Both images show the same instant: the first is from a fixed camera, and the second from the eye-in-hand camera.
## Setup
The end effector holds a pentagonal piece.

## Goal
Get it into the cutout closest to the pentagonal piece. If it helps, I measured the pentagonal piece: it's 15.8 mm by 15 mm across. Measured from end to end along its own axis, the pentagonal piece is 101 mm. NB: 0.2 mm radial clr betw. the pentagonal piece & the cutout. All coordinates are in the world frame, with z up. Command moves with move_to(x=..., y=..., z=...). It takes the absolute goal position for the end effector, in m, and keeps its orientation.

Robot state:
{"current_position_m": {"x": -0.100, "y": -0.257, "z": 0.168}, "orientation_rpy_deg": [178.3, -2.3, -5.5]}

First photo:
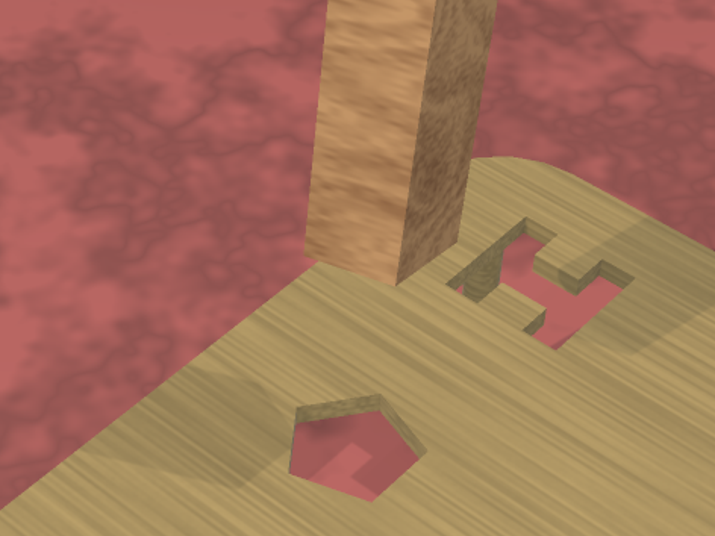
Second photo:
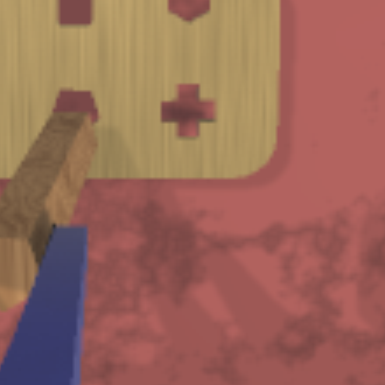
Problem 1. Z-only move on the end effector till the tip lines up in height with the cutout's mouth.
move_to(x=-0.100, y=-0.257, z=0.134)

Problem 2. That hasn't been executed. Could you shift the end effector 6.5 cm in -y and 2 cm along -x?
move_to(x=-0.120, y=-0.322, z=0.168)
